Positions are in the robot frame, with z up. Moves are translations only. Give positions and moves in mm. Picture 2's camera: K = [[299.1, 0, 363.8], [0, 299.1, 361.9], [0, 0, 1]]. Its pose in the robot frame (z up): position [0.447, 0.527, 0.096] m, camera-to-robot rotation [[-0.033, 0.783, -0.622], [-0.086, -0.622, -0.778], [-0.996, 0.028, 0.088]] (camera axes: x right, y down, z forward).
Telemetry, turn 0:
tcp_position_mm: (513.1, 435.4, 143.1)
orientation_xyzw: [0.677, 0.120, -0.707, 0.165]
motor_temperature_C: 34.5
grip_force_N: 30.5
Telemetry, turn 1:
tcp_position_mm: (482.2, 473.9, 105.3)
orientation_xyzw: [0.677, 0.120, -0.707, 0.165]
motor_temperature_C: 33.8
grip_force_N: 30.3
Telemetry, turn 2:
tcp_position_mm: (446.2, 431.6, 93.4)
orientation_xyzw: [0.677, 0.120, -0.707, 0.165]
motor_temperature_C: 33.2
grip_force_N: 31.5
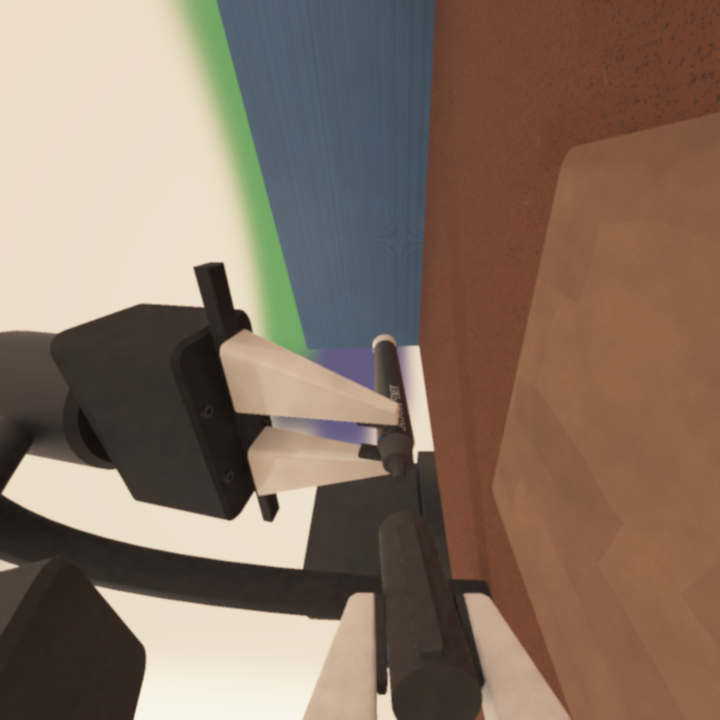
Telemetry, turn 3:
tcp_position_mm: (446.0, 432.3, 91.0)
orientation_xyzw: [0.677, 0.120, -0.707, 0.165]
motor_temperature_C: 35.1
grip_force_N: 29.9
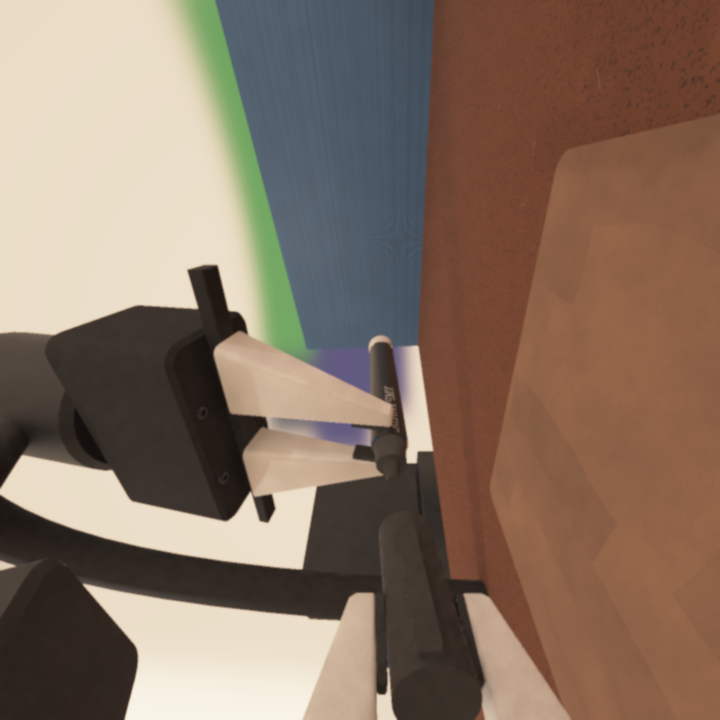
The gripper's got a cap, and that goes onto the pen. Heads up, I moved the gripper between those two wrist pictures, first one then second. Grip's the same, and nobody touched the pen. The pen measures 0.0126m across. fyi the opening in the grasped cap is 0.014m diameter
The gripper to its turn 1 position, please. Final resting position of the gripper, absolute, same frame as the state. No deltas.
(482.2, 473.9, 105.3)
